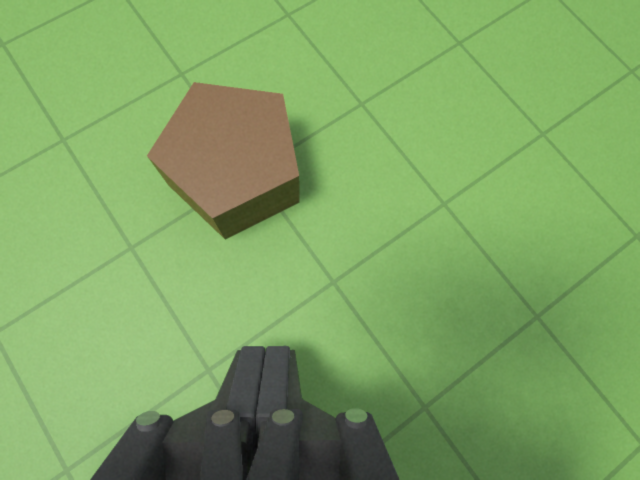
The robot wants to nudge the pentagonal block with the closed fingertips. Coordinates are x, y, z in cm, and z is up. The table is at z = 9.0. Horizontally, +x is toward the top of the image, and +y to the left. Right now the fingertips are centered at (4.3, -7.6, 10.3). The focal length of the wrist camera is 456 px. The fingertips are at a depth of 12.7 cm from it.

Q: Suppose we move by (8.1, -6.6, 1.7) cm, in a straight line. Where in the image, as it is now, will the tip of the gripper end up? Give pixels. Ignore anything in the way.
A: (493, 84)

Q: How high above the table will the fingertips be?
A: 3.0 cm

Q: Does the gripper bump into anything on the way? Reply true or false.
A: false
